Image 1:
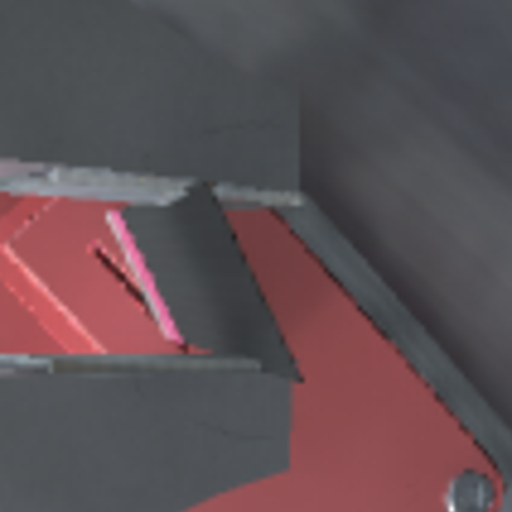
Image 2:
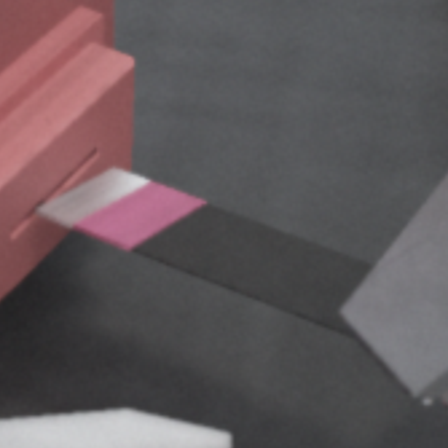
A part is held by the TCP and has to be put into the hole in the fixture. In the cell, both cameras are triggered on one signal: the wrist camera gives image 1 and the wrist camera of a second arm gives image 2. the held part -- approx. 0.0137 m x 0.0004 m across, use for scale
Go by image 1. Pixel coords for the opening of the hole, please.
[141, 297]

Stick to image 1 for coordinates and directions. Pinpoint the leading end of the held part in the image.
[136, 274]

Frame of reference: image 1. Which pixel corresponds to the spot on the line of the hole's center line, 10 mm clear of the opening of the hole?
[160, 297]

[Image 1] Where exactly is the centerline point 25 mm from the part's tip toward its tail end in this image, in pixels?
[181, 278]

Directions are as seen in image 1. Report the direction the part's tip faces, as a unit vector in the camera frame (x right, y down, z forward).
[-0.16, -0.08, 0.98]

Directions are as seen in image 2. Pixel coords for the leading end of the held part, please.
[75, 189]

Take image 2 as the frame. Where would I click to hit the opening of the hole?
[57, 190]

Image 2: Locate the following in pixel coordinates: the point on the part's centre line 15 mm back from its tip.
[218, 244]

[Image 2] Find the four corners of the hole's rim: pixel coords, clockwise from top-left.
[13, 229], [99, 146], [99, 153], [13, 236]

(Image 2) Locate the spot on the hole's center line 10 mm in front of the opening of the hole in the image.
[152, 229]

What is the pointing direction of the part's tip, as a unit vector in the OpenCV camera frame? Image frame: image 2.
[-0.83, -0.32, 0.46]

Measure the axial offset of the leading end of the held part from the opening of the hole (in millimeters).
0.5

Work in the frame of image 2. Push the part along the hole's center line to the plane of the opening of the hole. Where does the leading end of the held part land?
[70, 187]

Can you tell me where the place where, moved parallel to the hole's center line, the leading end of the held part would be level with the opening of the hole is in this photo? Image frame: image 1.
[135, 275]

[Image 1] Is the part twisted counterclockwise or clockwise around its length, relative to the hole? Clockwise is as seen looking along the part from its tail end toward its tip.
clockwise

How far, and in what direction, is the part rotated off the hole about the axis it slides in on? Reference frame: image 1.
17 degrees clockwise

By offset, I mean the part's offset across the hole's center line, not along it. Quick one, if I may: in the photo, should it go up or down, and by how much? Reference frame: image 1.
Down, 2.3 mm

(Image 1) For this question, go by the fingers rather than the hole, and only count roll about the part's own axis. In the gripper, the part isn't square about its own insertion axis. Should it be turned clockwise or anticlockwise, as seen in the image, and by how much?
clockwise, 28°

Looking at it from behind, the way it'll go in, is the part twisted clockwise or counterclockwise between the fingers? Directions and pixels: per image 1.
counterclockwise

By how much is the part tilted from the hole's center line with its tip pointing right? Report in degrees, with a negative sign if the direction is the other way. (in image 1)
1

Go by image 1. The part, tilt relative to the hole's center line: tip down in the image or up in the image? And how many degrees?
1 deg up

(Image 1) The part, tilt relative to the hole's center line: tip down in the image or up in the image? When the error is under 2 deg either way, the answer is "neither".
neither

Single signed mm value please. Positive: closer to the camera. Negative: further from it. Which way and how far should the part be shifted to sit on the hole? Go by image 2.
2.3
